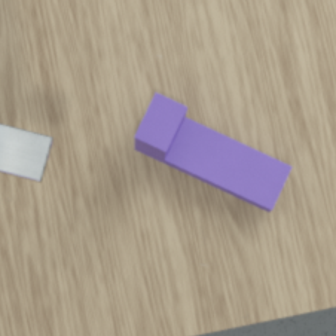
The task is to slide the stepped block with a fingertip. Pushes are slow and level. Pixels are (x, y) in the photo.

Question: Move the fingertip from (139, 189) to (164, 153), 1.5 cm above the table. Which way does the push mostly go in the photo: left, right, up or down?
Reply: up

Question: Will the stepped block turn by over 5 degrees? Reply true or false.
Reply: true
